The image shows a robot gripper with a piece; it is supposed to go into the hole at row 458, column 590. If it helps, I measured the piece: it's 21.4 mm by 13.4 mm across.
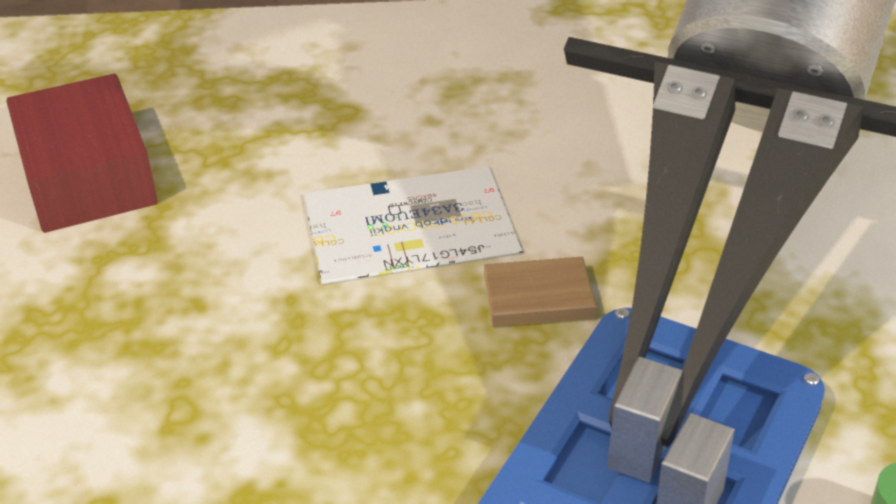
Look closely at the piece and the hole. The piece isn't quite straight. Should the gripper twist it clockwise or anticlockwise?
clockwise
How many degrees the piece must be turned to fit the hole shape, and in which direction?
4° clockwise
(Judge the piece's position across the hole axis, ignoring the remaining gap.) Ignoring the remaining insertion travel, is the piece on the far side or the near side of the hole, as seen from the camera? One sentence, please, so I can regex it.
It is on the far side.
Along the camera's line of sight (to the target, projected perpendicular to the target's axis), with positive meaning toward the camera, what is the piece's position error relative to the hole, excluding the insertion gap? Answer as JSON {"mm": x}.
{"mm": -4}
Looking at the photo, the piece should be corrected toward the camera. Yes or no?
Yes
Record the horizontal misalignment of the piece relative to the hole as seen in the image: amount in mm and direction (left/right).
14 mm right
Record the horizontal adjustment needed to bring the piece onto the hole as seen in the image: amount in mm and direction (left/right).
14 mm left
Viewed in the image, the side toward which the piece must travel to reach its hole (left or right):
Left
